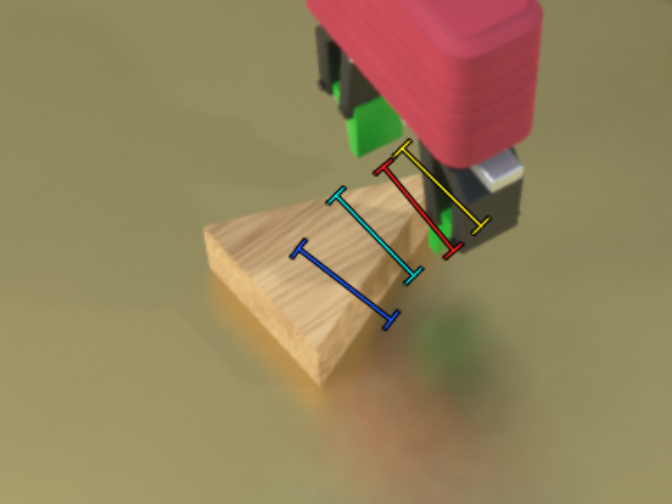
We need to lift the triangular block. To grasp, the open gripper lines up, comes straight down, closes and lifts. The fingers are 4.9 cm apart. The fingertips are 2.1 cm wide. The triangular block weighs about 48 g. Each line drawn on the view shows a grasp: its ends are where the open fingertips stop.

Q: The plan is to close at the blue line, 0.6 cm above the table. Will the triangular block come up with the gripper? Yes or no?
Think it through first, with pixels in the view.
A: Open fingertips: [298, 248] and [391, 320]
Way in: a finger hits the triangular block at [265, 226].
Answer: No
